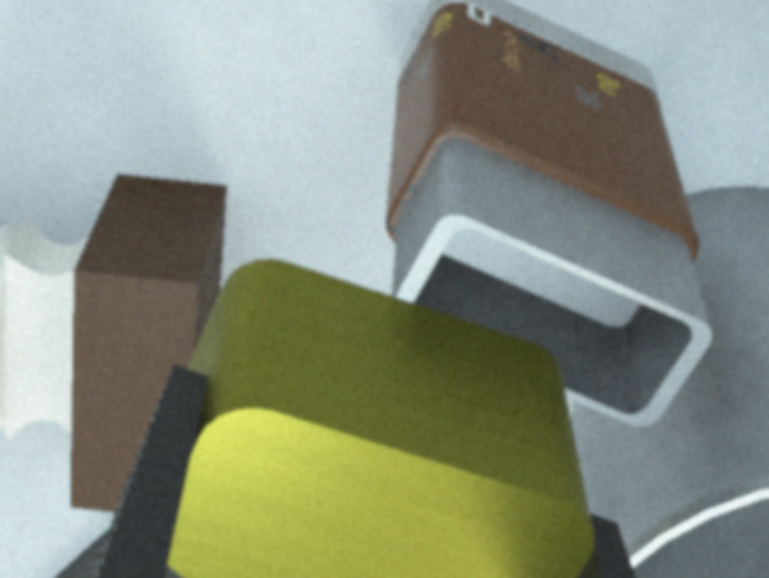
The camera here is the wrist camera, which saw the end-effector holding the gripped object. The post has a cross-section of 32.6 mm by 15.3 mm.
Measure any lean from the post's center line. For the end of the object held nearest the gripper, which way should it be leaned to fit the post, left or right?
left
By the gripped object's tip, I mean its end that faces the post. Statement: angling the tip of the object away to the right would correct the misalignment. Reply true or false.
true
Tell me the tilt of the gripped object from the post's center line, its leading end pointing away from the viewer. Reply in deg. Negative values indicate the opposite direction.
-1
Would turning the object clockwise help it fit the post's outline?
Yes.
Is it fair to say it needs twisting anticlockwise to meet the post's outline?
No
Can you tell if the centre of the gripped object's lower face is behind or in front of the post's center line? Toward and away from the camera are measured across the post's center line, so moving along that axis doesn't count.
behind
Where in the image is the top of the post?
(550, 323)
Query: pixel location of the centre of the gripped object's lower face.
(374, 377)
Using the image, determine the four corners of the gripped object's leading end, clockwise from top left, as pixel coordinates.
(239, 243), (577, 355), (498, 500), (173, 399)
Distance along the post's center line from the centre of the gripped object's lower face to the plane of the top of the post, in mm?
1.4 mm
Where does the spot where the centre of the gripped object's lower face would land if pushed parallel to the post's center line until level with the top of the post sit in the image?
(375, 369)
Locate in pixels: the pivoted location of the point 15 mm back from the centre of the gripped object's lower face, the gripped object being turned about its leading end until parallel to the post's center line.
(366, 471)
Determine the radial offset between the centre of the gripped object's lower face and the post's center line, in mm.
20.0
